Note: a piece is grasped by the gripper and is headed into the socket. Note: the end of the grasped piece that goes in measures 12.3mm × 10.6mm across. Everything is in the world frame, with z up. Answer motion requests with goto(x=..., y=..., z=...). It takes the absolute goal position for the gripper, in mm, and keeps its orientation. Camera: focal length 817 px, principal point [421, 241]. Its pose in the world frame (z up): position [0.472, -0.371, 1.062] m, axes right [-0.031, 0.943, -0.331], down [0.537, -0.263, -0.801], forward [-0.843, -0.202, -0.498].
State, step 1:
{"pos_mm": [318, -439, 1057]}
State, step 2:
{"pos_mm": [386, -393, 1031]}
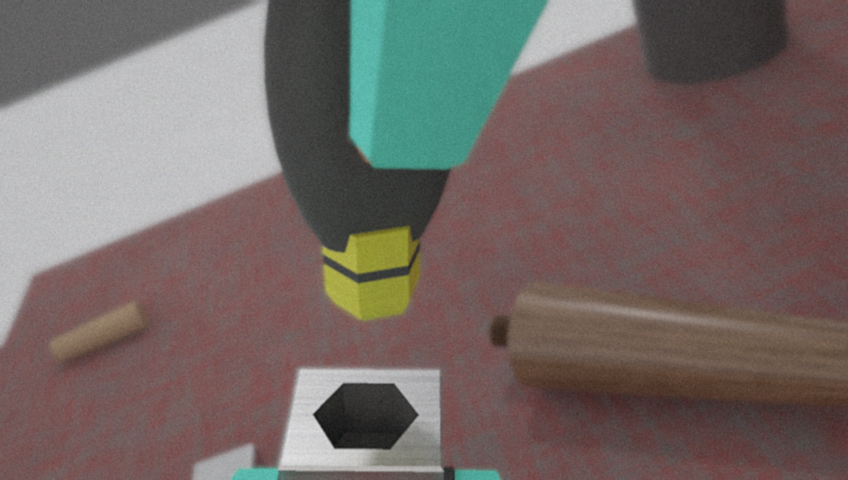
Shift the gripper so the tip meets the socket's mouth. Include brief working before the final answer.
Now at [386, -393, 1031]
Move by [5, -6, -14]
x: 386 + 5 = 391
y: -393 - 6 = -399
z: 1031 - 14 = 1017
=> goto(x=391, y=-399, z=1017)

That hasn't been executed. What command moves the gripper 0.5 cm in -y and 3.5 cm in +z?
goto(x=386, y=-398, z=1066)
